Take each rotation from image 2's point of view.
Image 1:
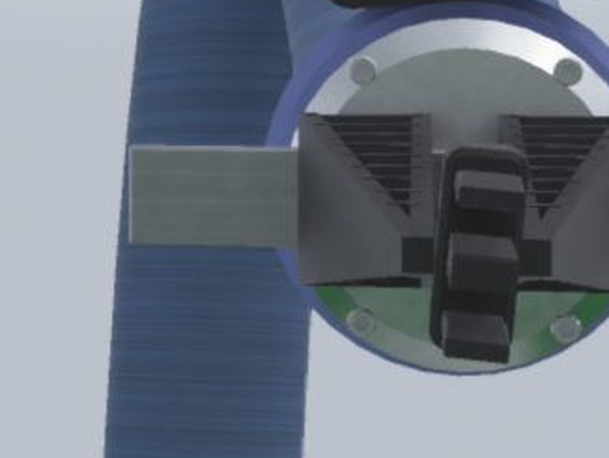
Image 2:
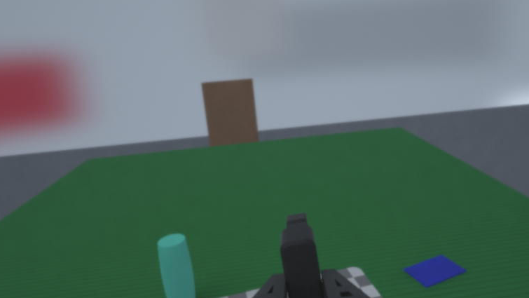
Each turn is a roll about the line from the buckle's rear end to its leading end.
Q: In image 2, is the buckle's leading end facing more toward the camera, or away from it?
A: away

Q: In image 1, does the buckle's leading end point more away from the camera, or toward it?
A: toward

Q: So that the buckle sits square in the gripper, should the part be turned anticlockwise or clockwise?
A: clockwise
